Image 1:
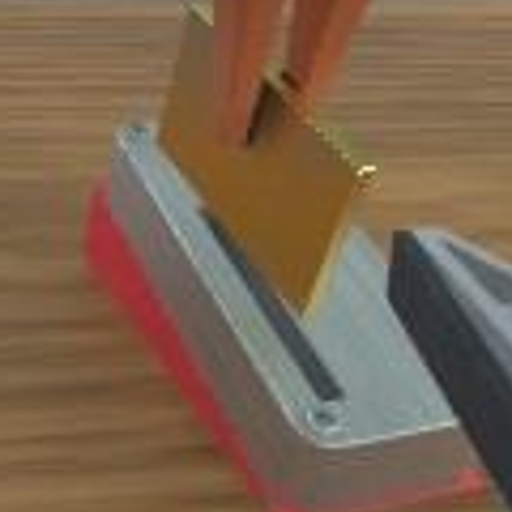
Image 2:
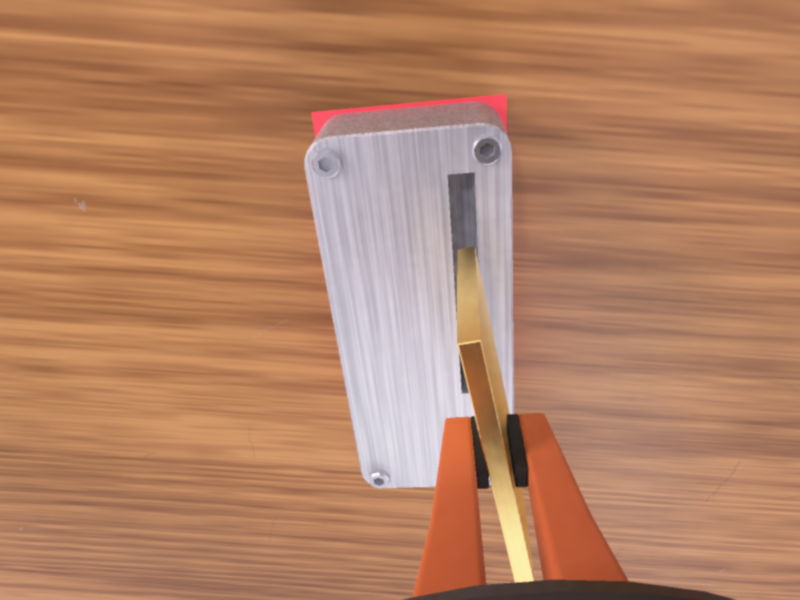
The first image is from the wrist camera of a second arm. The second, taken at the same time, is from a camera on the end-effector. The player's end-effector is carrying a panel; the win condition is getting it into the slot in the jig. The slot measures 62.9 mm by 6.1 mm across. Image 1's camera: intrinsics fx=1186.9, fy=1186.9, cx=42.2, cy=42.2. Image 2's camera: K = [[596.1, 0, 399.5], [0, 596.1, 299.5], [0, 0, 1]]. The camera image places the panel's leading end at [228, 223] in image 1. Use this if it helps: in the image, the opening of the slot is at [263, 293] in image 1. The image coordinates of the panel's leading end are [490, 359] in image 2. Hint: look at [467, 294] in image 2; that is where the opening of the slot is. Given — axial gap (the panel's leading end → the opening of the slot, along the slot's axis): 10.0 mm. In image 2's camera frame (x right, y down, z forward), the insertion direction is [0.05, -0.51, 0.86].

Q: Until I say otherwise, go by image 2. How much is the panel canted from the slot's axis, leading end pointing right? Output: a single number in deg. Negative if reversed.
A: 1
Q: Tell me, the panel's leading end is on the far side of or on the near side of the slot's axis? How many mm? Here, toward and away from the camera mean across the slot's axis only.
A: far side, 13.2 mm
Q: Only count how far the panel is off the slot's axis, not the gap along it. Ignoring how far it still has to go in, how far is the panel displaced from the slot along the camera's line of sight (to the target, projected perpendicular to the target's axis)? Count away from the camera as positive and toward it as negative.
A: +13.2 mm
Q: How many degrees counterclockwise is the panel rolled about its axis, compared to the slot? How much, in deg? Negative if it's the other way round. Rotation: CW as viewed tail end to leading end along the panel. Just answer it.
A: 9
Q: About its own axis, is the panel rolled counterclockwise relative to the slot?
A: yes
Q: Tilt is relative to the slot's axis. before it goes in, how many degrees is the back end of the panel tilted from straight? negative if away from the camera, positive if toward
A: +3°
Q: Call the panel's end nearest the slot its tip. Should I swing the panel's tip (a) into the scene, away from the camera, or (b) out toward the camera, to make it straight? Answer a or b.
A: b
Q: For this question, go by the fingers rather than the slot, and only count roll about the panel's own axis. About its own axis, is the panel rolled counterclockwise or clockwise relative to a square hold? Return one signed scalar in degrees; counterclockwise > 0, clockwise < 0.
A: 8
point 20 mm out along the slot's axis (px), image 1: [282, 224]
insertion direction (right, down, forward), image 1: [-0.11, 0.85, 0.51]
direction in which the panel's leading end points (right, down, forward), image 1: [-0.15, 0.83, 0.54]
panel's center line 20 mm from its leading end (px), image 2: [494, 410]
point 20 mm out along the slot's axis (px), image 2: [471, 339]
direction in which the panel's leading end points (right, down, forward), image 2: [0.09, -0.46, 0.88]
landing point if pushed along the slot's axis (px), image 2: [487, 337]
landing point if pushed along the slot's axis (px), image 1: [220, 257]
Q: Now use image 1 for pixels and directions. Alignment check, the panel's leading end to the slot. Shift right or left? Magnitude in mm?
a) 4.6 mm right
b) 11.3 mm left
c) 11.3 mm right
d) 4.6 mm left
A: c
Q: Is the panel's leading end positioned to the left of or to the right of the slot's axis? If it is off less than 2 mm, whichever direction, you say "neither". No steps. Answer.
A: left
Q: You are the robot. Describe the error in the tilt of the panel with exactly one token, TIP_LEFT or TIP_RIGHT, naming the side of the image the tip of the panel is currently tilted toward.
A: TIP_LEFT
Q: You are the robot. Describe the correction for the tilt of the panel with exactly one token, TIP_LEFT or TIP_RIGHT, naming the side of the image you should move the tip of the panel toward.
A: TIP_RIGHT
